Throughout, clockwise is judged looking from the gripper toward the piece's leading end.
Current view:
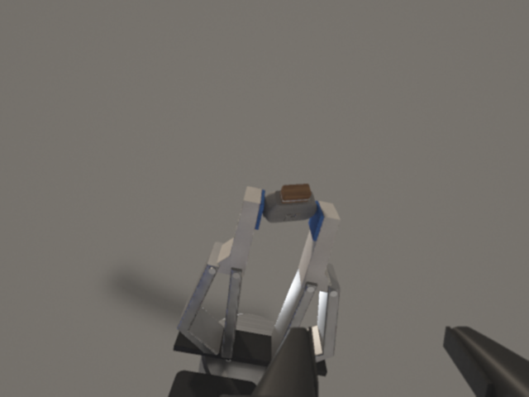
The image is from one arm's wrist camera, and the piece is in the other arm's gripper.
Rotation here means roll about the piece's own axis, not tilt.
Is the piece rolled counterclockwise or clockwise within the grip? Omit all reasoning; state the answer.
clockwise
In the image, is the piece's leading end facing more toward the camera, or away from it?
toward
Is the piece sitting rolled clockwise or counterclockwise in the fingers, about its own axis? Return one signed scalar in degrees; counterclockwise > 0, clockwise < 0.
-17.7
